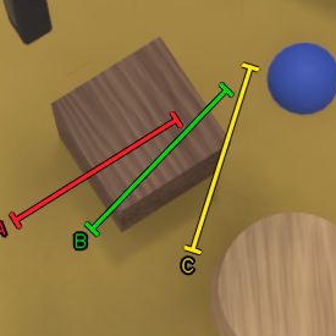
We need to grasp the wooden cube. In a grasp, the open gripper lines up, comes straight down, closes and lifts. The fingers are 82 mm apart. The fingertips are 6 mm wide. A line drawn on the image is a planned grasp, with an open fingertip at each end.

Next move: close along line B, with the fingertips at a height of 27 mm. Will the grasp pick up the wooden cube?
Yes.
